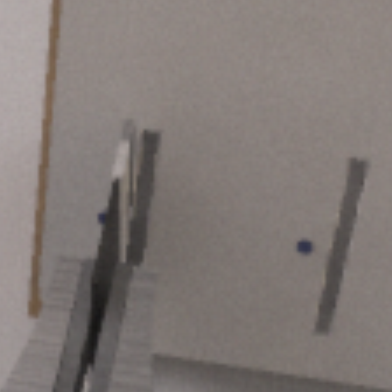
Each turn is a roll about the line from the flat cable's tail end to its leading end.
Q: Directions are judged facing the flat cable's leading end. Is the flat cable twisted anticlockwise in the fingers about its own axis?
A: no
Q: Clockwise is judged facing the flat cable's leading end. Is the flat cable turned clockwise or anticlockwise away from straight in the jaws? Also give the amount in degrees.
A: clockwise, 3.7°
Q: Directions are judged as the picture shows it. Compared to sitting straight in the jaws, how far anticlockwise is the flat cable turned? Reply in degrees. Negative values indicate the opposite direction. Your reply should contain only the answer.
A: 3.7
